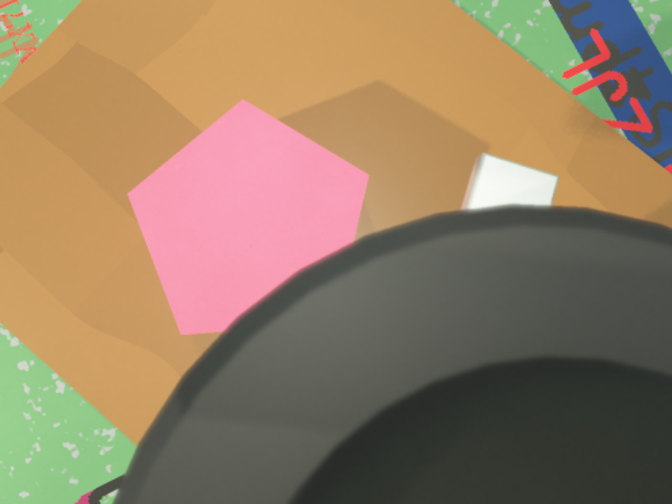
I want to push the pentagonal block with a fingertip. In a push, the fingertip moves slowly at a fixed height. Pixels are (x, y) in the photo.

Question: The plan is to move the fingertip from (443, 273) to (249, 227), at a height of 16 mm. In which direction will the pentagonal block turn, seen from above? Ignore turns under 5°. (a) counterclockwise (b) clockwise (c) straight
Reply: c
